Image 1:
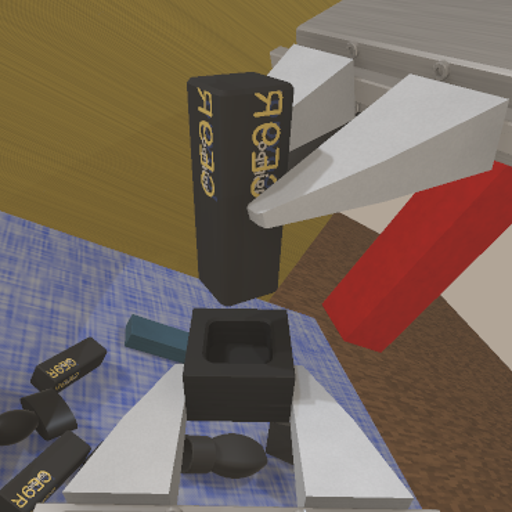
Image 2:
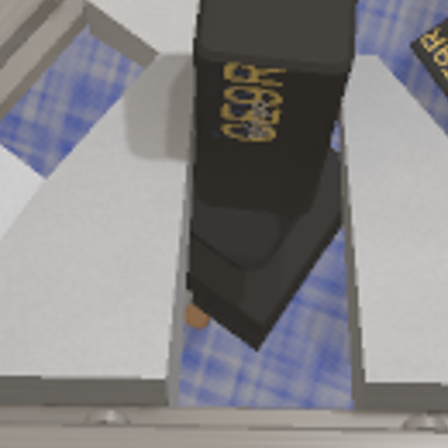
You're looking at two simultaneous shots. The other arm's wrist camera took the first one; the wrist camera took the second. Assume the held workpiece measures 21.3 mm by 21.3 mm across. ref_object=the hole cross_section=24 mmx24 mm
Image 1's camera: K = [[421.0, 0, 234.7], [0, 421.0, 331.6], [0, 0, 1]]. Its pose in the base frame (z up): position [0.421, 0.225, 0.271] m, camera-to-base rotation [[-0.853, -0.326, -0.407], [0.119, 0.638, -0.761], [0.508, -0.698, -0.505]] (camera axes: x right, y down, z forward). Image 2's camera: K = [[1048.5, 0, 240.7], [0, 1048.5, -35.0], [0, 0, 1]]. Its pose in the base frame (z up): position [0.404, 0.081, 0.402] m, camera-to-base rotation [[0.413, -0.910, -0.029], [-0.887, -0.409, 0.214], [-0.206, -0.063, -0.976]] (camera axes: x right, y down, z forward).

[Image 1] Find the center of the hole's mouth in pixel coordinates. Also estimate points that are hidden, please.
[239, 338]
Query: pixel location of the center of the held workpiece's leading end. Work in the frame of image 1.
[237, 285]
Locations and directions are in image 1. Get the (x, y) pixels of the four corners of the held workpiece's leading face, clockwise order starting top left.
[199, 278], [248, 265], [276, 291], [225, 307]
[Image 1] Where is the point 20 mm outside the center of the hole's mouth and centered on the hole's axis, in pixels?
[240, 294]
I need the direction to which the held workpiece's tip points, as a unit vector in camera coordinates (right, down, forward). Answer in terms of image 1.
[0.00, 0.77, 0.64]
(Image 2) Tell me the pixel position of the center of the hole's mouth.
[239, 190]
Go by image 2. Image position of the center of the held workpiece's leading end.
[258, 156]
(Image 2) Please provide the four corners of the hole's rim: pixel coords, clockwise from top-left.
[225, 114], [321, 178], [253, 274], [155, 203]
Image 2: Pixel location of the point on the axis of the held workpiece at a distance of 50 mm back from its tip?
[274, 30]
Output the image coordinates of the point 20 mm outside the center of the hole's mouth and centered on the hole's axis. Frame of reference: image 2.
[242, 155]
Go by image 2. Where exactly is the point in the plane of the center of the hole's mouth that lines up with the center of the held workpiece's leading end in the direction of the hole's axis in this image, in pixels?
[253, 195]
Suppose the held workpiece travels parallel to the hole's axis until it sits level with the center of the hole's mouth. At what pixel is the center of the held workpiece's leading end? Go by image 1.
[237, 333]
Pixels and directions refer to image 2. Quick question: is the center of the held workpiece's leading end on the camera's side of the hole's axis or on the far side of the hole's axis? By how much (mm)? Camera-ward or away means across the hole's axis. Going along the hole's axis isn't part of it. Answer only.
camera's side, 0.6 mm
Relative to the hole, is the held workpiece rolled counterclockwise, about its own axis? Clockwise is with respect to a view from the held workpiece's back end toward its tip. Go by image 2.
yes
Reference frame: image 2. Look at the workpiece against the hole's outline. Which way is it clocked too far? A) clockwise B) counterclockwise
B
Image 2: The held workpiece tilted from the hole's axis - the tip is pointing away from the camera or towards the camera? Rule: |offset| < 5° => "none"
none
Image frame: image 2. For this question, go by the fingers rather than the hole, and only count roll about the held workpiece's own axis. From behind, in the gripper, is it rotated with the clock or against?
with
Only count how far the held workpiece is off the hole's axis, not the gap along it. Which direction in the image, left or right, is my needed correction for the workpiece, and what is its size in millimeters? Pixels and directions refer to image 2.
Left, 3.0 mm
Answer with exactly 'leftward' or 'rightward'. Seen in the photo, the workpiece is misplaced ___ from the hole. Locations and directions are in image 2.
rightward
